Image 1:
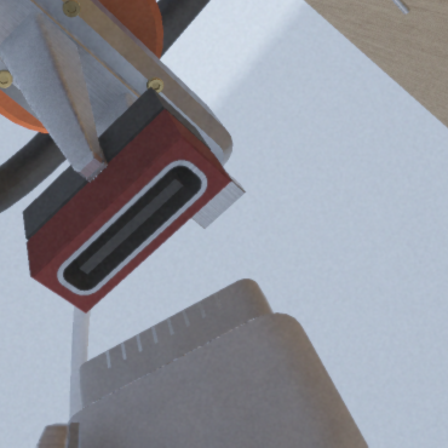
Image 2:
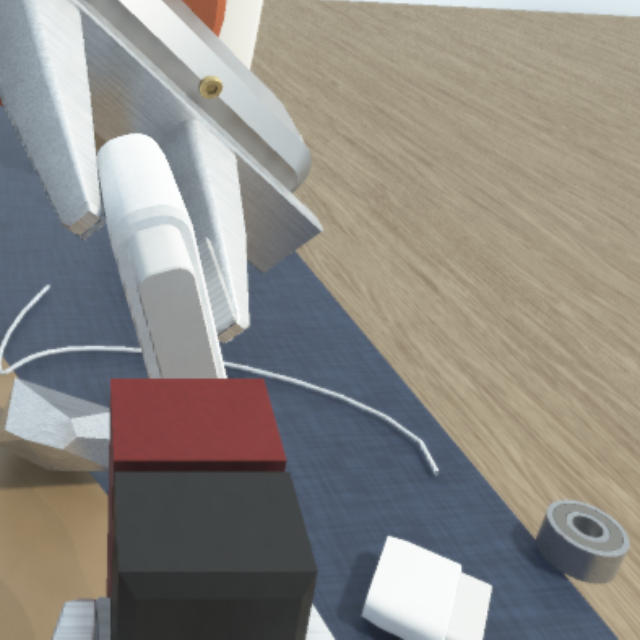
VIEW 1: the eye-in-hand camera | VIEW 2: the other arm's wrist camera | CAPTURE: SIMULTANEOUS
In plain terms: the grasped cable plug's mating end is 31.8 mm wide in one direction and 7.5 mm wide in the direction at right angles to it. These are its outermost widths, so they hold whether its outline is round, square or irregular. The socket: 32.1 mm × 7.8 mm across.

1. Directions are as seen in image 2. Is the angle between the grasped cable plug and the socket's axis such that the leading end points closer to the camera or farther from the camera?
farther

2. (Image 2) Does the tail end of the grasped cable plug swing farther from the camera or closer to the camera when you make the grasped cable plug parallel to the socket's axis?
farther

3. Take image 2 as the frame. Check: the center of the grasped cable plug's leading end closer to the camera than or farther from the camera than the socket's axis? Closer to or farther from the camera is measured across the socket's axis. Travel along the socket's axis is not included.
closer

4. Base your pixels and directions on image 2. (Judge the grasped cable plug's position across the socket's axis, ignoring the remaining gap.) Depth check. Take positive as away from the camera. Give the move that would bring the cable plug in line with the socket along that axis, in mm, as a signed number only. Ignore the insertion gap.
+1

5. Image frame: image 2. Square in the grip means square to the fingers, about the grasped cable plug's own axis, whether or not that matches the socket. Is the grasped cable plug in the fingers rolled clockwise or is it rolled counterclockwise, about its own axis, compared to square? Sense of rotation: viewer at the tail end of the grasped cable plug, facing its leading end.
counterclockwise

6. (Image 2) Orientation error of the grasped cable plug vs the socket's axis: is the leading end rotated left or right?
right

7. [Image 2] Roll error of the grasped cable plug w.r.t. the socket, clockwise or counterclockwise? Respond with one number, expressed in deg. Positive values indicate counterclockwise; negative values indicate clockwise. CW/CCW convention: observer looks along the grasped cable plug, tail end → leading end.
-14
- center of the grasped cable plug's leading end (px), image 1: (171, 336)
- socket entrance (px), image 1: (131, 230)
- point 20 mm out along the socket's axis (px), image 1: (158, 302)
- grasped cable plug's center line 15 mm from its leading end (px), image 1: (192, 413)
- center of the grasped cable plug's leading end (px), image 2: (187, 366)
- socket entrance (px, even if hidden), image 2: (176, 519)
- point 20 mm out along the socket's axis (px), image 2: (162, 395)
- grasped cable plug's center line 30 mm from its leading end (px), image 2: (150, 244)
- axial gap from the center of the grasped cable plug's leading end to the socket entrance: 24 mm
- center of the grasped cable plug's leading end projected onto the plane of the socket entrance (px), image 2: (210, 507)
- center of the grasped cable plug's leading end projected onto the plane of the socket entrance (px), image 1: (137, 246)

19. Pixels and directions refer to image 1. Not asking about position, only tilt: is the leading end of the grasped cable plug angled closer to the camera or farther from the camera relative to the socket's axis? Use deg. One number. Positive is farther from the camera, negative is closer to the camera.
4

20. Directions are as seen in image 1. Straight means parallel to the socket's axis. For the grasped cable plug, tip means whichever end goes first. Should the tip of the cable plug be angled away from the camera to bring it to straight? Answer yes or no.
no

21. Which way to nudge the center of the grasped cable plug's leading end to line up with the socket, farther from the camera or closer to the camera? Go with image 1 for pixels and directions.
closer

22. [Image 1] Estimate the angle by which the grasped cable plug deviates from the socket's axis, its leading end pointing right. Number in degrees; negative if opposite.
4

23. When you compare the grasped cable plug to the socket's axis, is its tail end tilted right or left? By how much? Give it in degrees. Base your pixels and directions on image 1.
left, 4°
